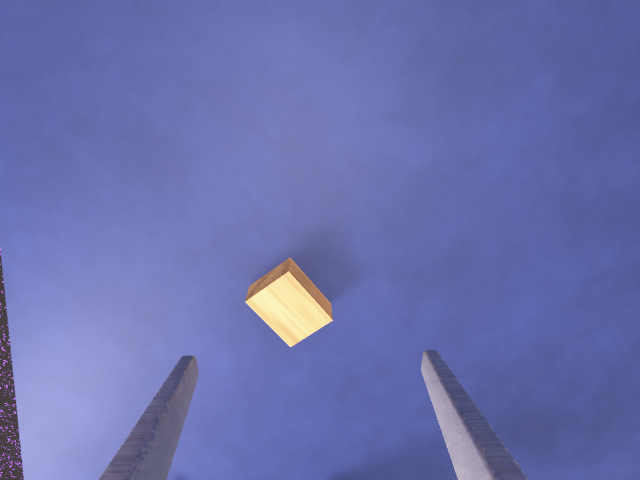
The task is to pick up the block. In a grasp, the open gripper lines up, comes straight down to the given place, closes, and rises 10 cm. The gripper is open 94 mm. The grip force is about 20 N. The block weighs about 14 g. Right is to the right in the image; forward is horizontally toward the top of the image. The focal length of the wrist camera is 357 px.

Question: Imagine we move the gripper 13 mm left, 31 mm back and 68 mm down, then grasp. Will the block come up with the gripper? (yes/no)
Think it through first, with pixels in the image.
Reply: Open fingertips: (214, 326) and (364, 323)
Their height above the table: 6 mm
Way in: clear.
The fingers overlap it by 12 mm from their tips.
They meet a corner or a slope.
That's too steep for friction to hold.
Answer: no

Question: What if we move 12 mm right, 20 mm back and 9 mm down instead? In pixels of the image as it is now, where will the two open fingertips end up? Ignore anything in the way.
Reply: (236, 385) and (437, 380)

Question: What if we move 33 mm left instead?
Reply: (117, 367) and (344, 362)

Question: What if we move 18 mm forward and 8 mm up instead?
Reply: (184, 343) and (433, 338)

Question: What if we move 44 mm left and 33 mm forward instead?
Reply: (67, 301) and (318, 296)

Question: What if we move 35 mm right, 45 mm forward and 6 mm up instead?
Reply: (275, 277) and (537, 273)

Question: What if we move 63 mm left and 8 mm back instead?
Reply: (47, 384) and (273, 378)
